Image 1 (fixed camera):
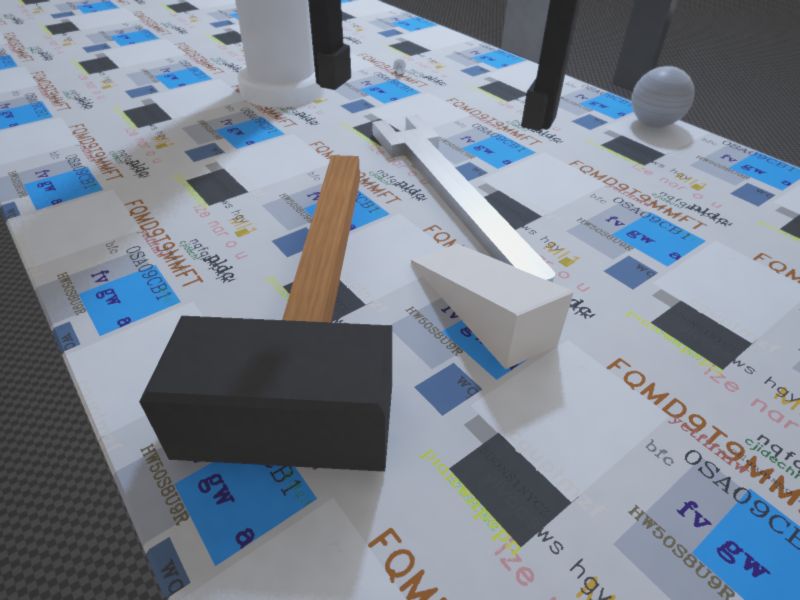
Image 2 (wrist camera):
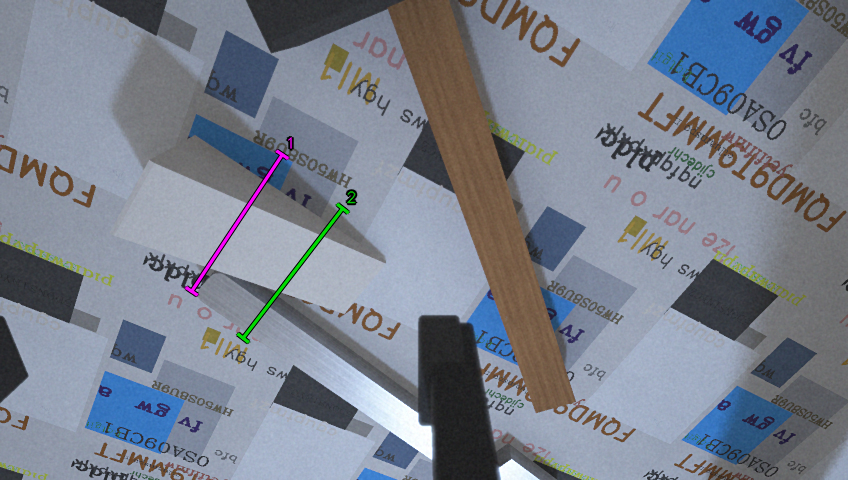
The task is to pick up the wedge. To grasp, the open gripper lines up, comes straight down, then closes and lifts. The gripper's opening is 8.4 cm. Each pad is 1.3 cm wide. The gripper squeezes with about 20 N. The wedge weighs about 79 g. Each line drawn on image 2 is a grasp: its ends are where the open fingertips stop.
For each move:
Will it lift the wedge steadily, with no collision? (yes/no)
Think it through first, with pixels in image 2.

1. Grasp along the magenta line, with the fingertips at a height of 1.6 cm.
Open fingertips: [191, 291] and [282, 154]
Way in: clear.
The fingers overlap it by 1.5 cm from their tips.
Width at the pads: 3.6 cm
Once gripped, the pads press on it head-on.
Weight: about 79 g
Center of mass: [239, 224], 0.1 cm horizontally from the middle of where it's gripped
The pads can hold that.
Answer: yes
